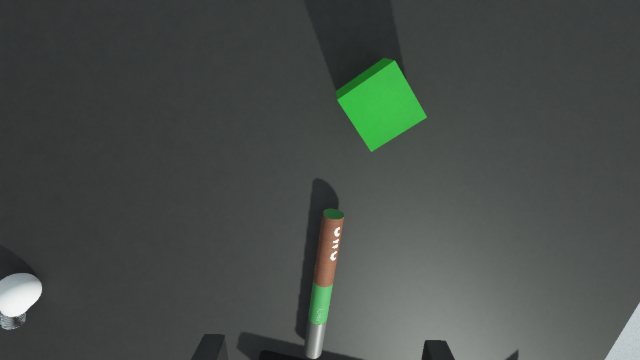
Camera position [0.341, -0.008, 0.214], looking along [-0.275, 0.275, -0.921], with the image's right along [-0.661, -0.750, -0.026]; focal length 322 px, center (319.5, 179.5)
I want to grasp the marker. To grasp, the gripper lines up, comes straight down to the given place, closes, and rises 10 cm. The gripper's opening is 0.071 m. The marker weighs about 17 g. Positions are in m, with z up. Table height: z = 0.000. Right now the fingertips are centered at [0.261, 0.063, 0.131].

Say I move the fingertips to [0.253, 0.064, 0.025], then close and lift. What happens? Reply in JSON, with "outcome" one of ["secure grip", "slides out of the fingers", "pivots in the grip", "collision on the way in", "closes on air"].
{"outcome": "closes on air"}

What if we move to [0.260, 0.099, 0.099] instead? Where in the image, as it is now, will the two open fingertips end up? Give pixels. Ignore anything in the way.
[199, 333] and [343, 337]

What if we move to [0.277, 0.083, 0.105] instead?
[187, 306] and [346, 310]

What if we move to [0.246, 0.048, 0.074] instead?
[297, 263] and [431, 266]

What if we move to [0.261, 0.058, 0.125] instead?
[240, 337] and [427, 342]

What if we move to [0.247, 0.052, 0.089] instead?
[289, 286] and [434, 290]
